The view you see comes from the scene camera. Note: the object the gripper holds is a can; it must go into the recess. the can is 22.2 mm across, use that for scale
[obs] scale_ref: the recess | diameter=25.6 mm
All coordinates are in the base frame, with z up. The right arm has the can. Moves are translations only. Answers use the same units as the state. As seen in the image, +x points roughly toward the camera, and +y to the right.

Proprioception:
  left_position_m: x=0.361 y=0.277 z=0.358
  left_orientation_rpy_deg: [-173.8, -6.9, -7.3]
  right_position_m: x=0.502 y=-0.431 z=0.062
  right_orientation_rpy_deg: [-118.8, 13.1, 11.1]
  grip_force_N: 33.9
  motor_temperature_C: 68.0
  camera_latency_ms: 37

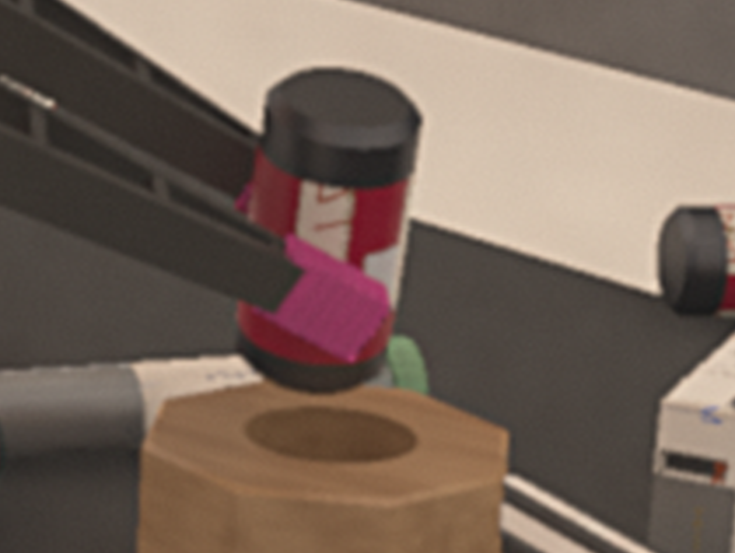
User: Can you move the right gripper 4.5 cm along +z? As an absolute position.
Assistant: x=0.502 y=-0.431 z=0.107
